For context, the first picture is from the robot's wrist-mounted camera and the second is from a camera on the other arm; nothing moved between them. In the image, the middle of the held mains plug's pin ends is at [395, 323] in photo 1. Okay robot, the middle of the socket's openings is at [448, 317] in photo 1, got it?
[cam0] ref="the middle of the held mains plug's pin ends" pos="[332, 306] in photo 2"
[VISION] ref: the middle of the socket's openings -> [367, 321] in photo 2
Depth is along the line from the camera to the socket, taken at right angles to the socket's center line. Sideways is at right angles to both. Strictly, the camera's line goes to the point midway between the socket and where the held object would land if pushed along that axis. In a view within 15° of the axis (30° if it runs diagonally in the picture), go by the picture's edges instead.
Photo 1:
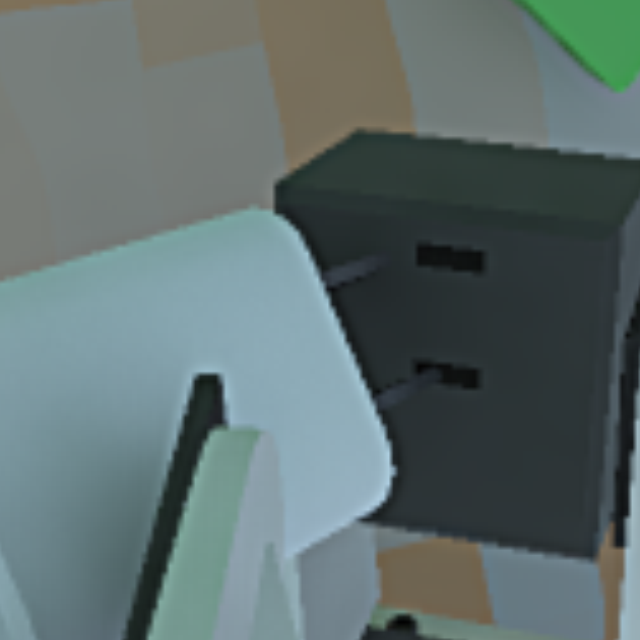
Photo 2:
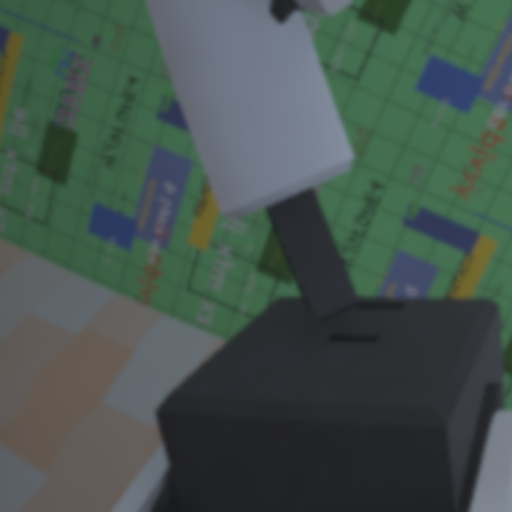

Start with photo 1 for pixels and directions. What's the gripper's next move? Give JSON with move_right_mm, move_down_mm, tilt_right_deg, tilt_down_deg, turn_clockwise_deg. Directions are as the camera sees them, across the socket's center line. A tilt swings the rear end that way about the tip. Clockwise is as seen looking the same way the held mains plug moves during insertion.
{"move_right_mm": 4.9, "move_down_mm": -0.3, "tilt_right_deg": 19, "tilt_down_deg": 2, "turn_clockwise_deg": 32}
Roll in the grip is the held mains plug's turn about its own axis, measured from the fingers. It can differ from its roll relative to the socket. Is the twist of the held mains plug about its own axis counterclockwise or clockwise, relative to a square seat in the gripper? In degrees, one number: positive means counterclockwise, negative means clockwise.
29
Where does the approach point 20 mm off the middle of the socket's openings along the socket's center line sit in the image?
[387, 390]
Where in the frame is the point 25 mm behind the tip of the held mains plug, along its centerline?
[230, 393]
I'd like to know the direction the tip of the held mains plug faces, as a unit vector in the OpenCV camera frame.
[0.55, -0.24, 0.80]
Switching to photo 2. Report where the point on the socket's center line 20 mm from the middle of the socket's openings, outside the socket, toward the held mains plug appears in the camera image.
[355, 180]
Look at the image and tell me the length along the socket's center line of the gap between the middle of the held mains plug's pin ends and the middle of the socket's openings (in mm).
2.3
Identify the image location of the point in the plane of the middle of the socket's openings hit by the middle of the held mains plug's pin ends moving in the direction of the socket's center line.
[334, 322]
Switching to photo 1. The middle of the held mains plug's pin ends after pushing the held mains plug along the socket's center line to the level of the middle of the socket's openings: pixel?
[402, 316]
